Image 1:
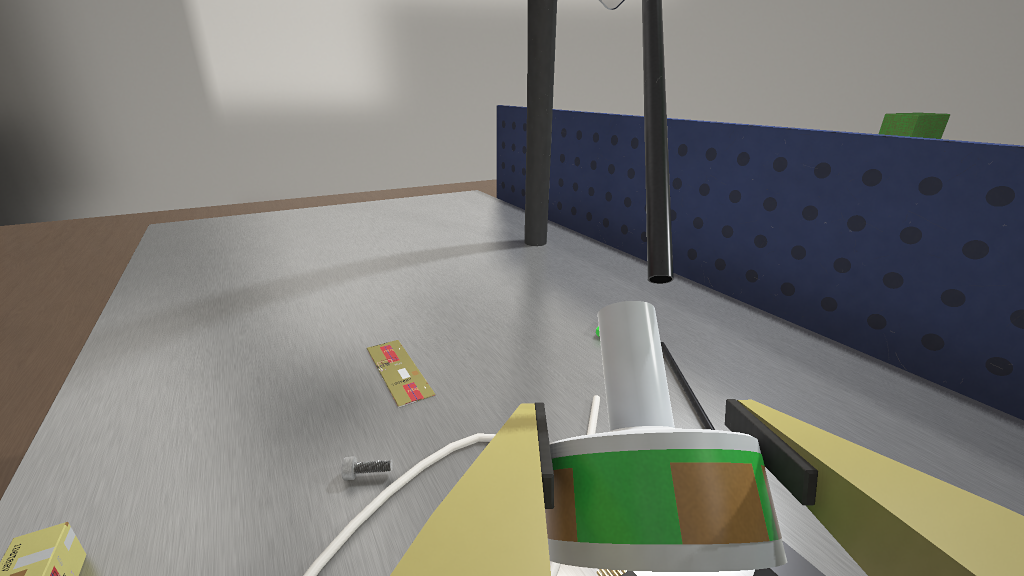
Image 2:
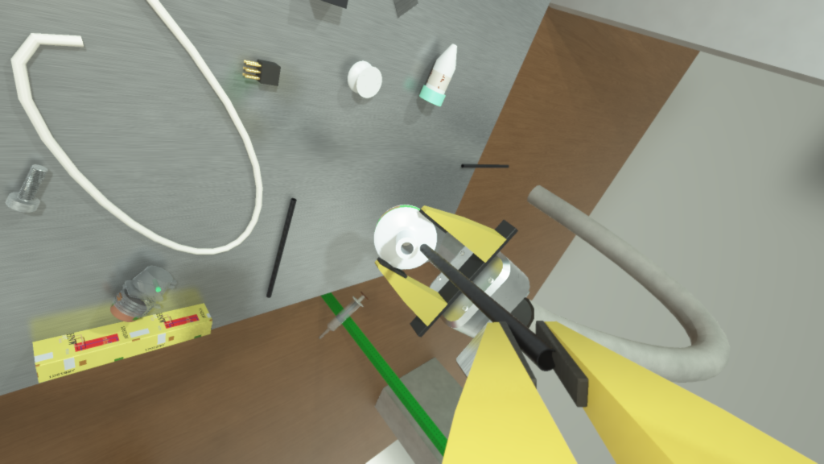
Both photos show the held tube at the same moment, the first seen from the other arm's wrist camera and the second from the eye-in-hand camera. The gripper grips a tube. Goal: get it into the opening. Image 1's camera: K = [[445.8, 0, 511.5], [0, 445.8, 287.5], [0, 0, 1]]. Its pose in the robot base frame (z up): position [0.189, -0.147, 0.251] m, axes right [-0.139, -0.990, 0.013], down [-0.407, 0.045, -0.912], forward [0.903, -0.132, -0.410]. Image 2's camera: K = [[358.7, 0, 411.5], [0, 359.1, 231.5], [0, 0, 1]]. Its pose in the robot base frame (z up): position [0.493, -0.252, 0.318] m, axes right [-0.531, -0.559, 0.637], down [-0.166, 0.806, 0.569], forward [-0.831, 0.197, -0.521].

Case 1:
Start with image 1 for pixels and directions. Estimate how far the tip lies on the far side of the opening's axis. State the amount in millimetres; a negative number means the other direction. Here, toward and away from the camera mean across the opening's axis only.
-5
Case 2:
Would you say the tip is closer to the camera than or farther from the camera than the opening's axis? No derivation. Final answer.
closer
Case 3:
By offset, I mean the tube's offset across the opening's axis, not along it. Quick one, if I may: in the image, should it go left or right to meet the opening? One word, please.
left
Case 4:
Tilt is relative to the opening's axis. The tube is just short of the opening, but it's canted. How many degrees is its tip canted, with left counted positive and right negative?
+7°
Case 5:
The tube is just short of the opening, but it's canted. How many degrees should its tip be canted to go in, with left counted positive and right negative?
-7°
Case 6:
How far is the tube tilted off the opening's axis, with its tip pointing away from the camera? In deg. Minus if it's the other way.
4
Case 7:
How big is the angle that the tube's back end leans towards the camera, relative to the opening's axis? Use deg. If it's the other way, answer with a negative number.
4
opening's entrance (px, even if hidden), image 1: [625, 312]
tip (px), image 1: [660, 279]
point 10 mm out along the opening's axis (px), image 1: [621, 279]
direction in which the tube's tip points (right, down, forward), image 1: [-0.08, 0.94, -0.34]
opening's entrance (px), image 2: [407, 248]
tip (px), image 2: [424, 248]
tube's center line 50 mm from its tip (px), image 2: [445, 267]
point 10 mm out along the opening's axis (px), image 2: [407, 251]
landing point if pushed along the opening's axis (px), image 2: [423, 246]
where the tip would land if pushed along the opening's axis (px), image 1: [664, 300]
